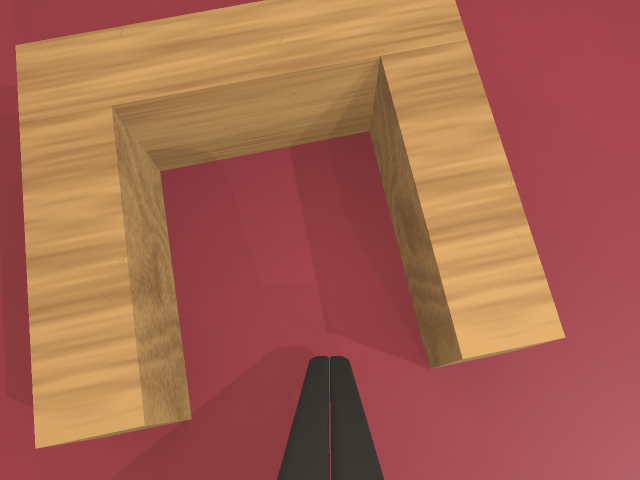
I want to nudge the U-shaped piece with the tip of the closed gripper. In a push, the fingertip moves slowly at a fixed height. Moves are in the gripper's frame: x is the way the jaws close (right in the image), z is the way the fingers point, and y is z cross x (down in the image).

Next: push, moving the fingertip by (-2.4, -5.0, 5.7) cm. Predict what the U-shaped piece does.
It slides along with almost no turn.
